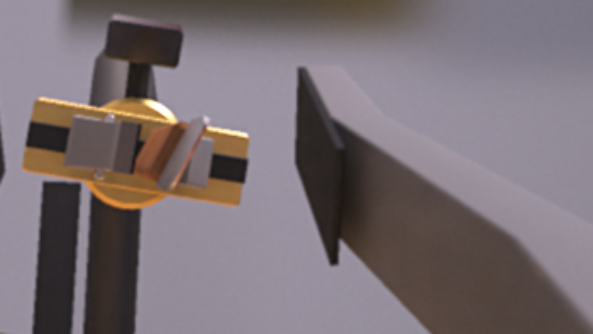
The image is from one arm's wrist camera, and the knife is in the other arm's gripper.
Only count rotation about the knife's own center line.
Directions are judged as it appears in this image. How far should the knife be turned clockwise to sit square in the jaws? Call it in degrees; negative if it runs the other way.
-19.1
